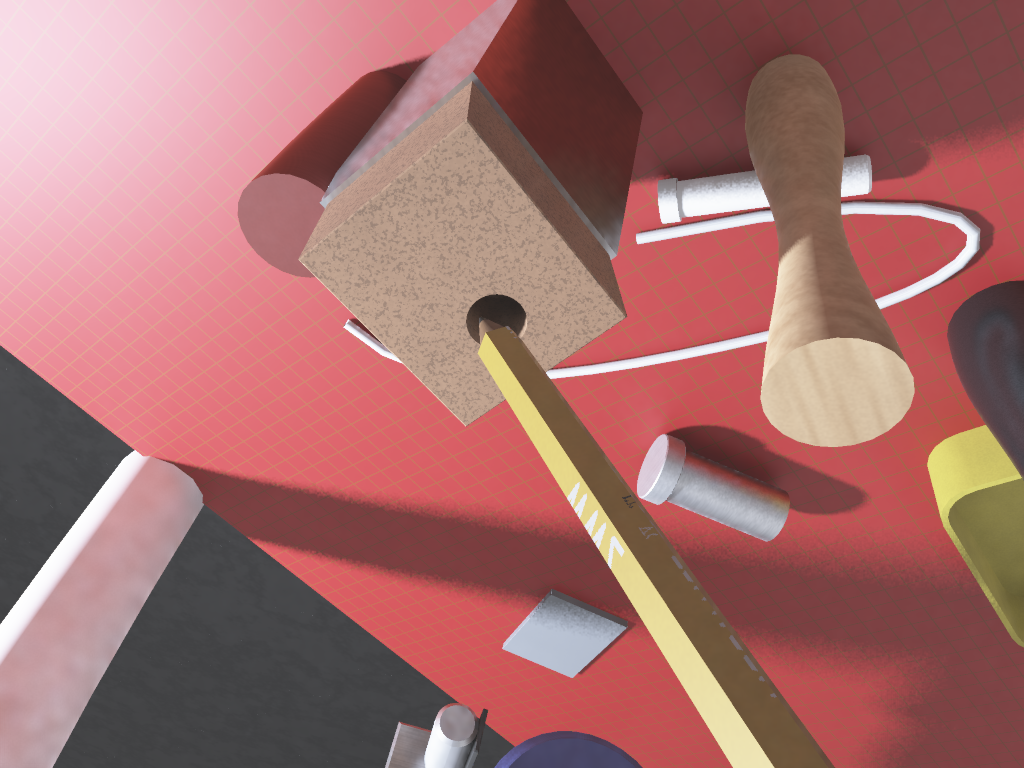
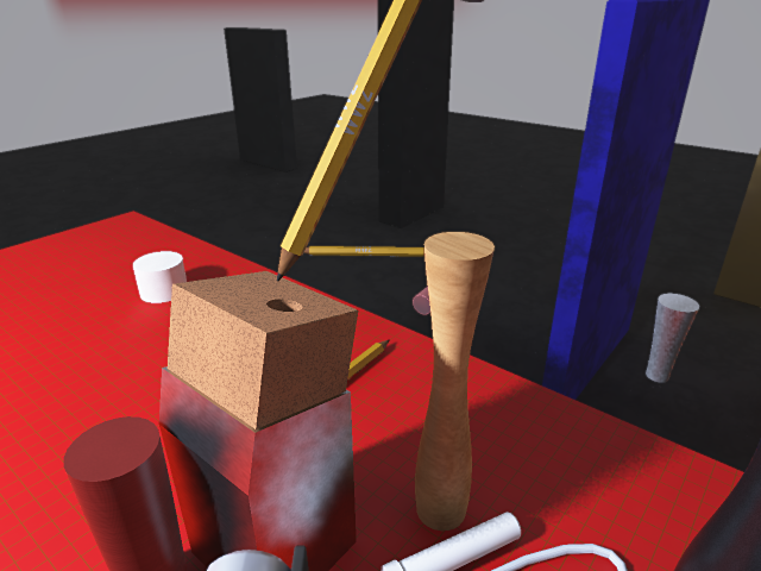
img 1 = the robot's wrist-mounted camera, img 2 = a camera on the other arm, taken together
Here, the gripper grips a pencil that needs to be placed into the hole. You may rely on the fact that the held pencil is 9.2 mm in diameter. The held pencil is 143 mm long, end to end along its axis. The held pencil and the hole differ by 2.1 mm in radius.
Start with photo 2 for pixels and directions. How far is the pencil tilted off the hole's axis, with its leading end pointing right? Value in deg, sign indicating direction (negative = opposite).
-17
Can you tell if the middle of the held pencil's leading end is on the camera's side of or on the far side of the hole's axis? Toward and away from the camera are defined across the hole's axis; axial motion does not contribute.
Far side
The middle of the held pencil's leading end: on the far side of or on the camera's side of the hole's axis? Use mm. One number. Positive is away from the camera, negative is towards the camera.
4
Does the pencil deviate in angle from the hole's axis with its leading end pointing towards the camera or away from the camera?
Towards
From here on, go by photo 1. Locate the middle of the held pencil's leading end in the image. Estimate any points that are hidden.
(481, 318)
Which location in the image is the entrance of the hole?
(496, 322)
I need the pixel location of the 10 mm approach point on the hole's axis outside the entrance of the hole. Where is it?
(496, 343)
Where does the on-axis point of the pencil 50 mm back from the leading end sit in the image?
(571, 452)
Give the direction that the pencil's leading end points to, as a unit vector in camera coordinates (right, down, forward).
[-0.32, -0.49, 0.81]
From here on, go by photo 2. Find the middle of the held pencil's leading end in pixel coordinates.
(277, 280)
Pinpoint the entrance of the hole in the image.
(284, 305)
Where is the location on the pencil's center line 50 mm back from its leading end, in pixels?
(334, 158)
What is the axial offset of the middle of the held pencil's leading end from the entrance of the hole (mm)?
8 mm
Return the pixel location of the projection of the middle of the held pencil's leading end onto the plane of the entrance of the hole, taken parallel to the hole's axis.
(275, 300)
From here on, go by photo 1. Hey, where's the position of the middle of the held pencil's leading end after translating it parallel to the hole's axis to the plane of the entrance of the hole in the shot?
(481, 302)
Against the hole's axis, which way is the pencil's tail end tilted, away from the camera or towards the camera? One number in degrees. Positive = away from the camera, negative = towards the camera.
-1
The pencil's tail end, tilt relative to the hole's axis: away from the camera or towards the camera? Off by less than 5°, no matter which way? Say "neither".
neither
